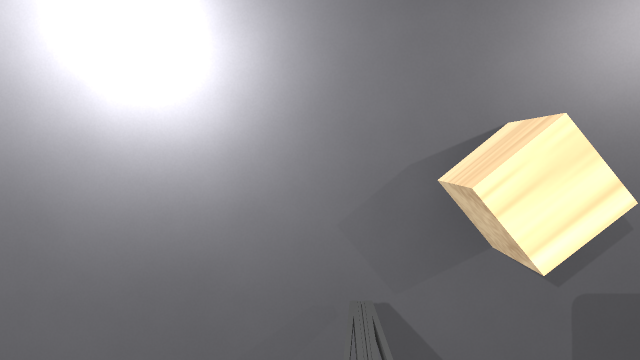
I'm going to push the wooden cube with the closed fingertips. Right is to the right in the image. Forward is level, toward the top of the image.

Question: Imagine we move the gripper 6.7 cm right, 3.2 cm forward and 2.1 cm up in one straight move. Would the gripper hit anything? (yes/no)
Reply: yes

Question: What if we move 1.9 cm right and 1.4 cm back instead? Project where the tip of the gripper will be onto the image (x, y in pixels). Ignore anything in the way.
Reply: (419, 348)
